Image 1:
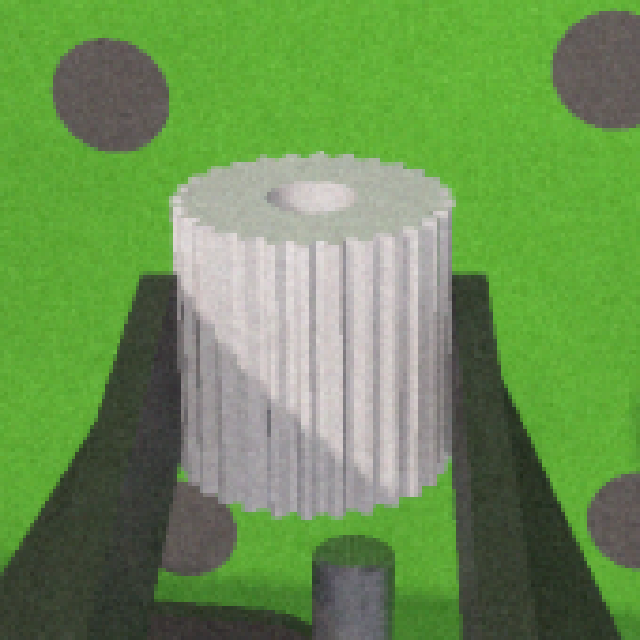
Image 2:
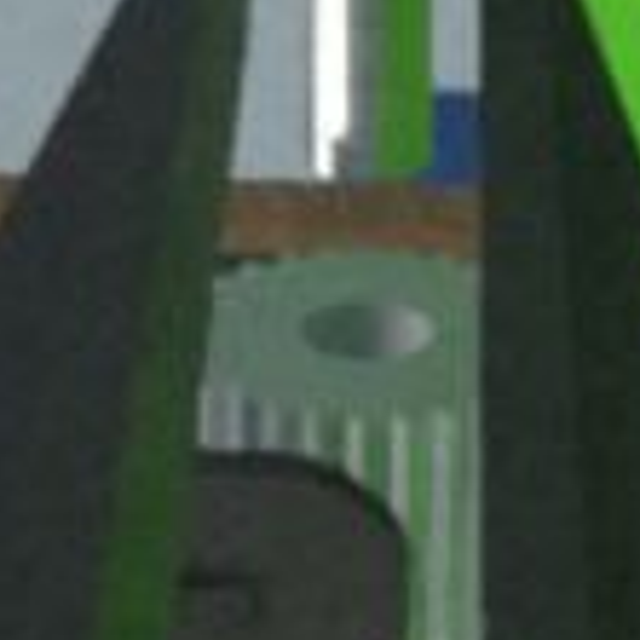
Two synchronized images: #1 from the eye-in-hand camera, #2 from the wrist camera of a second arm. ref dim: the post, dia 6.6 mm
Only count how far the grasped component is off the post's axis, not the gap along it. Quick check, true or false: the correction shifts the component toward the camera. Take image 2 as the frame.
False
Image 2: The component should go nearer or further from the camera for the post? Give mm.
Further, 3.0 mm.
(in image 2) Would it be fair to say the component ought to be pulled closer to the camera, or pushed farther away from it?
pushed
